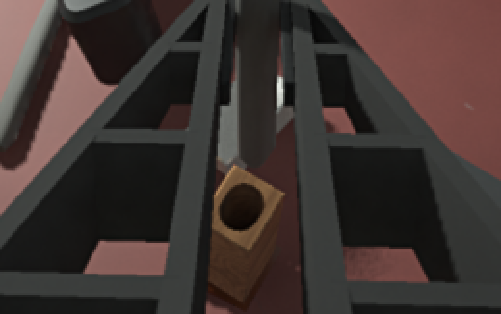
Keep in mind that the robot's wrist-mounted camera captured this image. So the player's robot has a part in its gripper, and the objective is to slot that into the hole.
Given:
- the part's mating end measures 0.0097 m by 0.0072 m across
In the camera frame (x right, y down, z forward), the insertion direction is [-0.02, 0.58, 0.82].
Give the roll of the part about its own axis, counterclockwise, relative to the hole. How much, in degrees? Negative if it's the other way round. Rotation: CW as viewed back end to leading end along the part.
-1

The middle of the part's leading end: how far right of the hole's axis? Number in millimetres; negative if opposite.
+2.1

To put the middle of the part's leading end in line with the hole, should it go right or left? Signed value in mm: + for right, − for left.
-2.1
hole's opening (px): (241, 207)
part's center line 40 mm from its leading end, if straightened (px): (266, 69)

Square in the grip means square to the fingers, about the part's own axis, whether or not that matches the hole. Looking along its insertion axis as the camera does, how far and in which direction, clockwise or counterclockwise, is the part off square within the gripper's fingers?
It's 31° clockwise off square in the fingers.
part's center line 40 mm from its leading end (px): (257, 32)
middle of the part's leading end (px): (256, 157)

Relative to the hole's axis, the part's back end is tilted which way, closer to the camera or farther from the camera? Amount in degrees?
farther, 12°

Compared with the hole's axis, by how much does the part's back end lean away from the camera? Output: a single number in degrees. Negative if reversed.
+12
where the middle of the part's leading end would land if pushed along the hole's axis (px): (253, 185)

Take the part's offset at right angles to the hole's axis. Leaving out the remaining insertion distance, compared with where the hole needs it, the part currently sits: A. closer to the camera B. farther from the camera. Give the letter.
B

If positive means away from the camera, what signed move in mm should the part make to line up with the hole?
-5.6 mm

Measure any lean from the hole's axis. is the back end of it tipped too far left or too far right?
left
